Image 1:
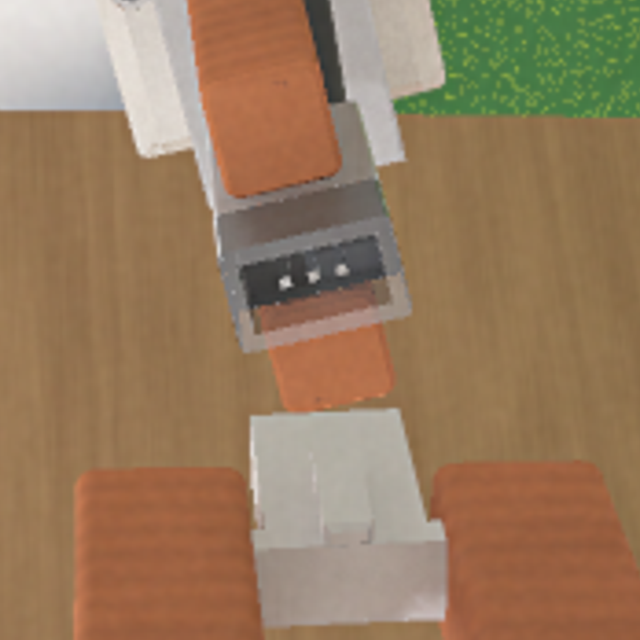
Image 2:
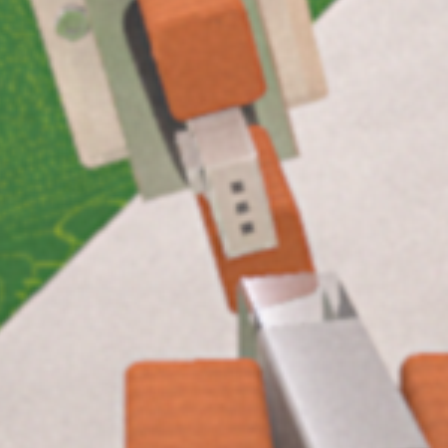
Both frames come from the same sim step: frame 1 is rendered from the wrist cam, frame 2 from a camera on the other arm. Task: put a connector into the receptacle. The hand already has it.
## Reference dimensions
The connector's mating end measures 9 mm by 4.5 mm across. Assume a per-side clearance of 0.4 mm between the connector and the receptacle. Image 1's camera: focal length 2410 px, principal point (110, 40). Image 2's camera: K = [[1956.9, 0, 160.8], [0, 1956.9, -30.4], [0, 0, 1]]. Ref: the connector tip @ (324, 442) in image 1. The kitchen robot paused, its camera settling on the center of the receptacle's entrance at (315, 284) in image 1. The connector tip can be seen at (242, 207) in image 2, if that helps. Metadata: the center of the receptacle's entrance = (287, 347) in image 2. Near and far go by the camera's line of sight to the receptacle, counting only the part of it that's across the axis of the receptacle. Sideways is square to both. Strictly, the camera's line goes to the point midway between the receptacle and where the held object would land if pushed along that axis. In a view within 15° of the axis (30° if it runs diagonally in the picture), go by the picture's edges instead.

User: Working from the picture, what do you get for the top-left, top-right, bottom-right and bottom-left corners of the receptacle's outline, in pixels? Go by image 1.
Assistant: (237, 266), (376, 234), (392, 302), (255, 334)
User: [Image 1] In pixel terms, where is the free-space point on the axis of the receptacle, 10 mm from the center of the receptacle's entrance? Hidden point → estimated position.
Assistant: (327, 346)
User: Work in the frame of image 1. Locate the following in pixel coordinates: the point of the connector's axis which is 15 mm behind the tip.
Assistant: (349, 580)
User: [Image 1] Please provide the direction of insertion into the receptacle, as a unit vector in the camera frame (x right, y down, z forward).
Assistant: [0.00, -0.30, 0.95]
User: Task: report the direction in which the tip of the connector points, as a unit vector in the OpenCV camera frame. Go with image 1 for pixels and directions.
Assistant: [-0.01, -0.35, 0.94]
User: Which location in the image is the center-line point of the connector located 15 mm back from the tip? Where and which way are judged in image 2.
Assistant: (218, 136)
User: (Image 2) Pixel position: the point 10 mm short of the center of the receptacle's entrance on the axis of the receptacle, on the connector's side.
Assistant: (259, 284)
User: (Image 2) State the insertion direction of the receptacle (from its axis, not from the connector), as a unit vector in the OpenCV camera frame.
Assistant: [0.16, 0.32, -0.93]
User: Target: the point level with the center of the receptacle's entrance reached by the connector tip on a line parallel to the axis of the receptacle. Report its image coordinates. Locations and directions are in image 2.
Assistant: (299, 331)
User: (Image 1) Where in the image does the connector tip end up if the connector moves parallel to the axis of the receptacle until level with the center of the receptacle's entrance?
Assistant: (299, 300)
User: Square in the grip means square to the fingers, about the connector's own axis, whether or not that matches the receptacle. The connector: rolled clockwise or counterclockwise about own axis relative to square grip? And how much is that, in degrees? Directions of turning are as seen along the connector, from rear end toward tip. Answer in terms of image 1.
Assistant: Counterclockwise, 2°
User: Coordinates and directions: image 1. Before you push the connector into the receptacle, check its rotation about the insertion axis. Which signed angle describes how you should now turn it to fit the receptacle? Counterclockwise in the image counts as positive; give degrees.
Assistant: +12°
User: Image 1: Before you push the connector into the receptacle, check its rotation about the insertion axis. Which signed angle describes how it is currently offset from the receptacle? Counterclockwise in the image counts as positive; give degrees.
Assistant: -12°
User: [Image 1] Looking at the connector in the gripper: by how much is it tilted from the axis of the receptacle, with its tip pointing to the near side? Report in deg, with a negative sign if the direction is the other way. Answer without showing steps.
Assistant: 3
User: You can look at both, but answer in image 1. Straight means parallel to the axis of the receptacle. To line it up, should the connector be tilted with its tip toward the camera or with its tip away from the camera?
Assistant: Tilt it 3° with its tip away from the camera.
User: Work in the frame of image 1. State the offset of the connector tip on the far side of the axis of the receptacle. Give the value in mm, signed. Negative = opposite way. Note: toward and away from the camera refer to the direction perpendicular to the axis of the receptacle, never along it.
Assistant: 1.0
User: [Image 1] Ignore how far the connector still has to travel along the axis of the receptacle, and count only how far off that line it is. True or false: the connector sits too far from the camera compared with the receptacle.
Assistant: True
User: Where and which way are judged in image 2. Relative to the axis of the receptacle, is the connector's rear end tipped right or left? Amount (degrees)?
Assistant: Right, 3°
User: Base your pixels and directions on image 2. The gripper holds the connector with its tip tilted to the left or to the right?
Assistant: The tip is tilted to the left.
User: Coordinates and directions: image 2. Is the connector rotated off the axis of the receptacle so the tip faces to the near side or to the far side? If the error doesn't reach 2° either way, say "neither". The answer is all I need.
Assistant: neither
